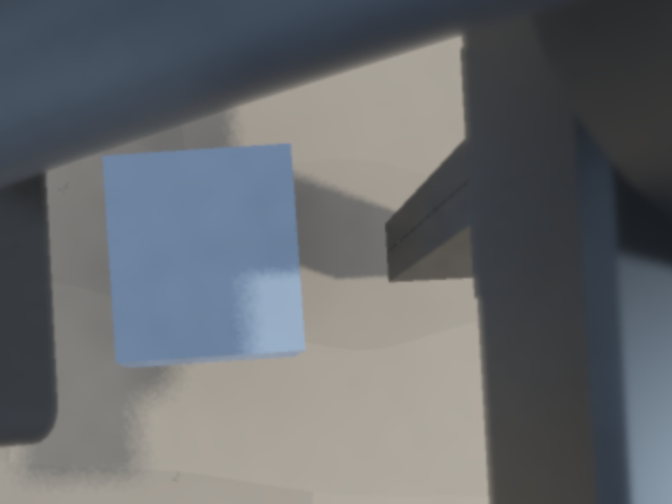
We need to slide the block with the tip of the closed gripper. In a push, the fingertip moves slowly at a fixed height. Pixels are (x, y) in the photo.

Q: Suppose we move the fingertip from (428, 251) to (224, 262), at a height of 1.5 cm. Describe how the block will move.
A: It slides along with almost no turn.
